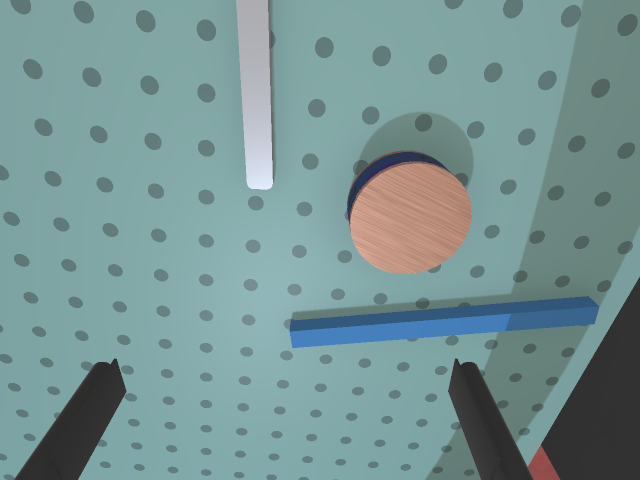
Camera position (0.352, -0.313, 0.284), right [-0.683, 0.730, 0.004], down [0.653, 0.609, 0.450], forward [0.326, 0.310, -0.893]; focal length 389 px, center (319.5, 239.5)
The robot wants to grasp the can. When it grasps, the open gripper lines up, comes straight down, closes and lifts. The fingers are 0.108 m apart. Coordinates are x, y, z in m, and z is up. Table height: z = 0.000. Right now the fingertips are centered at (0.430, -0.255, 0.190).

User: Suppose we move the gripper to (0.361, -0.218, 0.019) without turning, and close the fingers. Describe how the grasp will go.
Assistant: A finger catches its edge, and pushes it aside.
